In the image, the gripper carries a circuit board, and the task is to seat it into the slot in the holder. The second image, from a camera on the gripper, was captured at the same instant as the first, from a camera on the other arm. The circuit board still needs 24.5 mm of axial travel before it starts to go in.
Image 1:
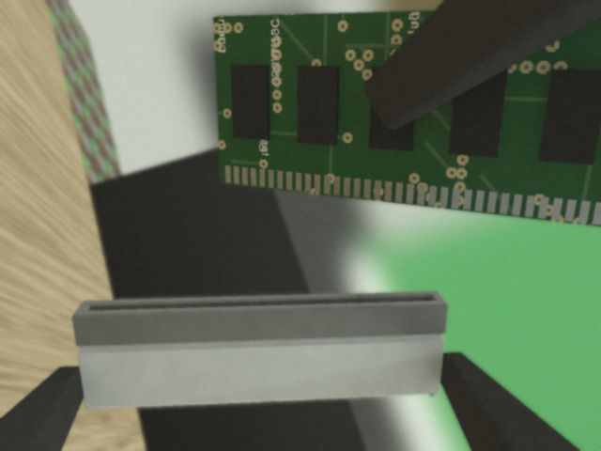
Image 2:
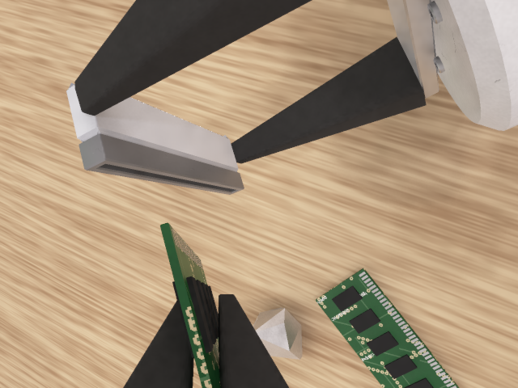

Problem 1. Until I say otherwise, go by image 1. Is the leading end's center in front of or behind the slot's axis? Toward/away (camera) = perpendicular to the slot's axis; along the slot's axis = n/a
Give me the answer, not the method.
In front
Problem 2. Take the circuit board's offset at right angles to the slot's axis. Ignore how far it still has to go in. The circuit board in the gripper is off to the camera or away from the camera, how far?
To the camera, 6.3 mm.
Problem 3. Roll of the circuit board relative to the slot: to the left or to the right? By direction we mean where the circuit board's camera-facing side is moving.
Left
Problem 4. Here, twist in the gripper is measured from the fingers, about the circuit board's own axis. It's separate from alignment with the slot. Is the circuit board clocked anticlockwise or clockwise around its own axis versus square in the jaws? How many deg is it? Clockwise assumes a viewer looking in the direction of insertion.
3.8° anticlockwise
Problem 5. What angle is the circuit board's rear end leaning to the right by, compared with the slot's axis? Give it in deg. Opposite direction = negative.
0.0
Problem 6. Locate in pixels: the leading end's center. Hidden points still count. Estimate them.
(391, 202)
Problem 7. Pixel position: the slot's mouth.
(265, 302)
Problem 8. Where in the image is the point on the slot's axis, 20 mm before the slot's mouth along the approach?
(263, 212)
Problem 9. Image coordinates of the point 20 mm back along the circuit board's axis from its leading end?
(398, 90)
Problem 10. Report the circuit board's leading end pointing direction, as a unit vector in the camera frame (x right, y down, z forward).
[-0.01, 0.95, 0.32]
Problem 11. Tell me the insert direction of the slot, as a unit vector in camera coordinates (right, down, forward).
[-0.01, 0.95, 0.32]
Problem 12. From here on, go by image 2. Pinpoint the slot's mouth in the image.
(183, 182)
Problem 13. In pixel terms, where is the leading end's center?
(186, 247)
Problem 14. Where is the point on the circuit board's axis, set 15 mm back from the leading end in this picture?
(201, 304)
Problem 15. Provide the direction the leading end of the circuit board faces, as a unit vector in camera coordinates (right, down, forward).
[-0.29, -0.94, 0.20]
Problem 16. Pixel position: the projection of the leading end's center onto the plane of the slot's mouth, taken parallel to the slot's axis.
(163, 160)
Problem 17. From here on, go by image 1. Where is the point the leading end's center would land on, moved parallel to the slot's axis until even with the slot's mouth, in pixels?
(383, 319)
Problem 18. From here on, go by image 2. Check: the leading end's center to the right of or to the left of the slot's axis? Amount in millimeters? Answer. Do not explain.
4.2 mm left
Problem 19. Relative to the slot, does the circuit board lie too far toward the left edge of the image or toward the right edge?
It lies too far toward the left edge.
